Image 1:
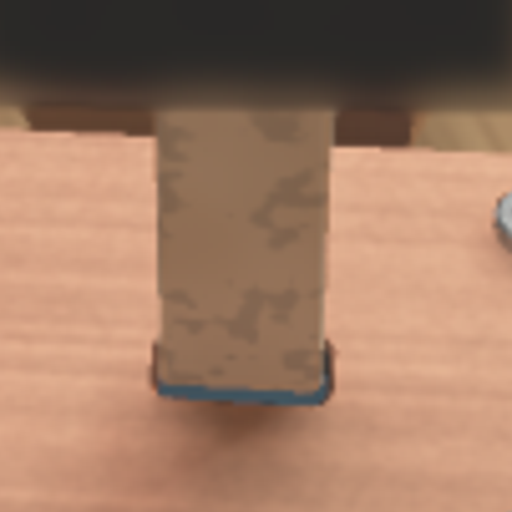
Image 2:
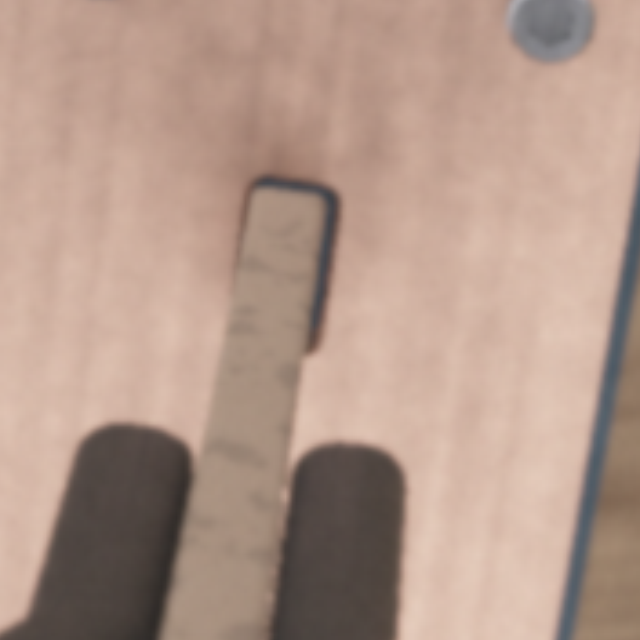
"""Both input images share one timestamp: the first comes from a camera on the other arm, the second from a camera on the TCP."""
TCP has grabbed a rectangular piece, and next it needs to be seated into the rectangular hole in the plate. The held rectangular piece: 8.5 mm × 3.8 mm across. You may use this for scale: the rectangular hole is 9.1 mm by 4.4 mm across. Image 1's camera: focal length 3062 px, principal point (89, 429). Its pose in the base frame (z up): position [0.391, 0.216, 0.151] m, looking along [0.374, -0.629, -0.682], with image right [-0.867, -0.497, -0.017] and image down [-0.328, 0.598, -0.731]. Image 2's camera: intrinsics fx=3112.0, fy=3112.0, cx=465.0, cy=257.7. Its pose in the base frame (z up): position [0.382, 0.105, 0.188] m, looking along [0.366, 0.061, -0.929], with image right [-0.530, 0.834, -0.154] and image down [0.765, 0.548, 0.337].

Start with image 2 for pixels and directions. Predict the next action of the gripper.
It's lined up and straight, so slide it straight in.
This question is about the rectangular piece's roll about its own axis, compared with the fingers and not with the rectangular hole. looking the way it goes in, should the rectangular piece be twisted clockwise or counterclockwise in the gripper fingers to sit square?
counterclockwise
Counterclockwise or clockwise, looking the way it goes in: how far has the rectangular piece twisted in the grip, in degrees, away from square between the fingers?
clockwise, 3.2 degrees
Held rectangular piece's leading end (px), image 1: (241, 361)
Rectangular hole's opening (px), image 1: (242, 366)
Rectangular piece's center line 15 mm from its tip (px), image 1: (244, 165)
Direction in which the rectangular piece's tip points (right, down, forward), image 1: [0.03, 0.62, 0.78]
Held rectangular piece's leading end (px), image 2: (279, 269)
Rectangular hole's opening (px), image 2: (284, 267)
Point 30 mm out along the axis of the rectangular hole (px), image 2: (238, 527)
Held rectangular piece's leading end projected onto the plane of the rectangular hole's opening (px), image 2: (279, 268)
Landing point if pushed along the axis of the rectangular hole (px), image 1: (241, 362)
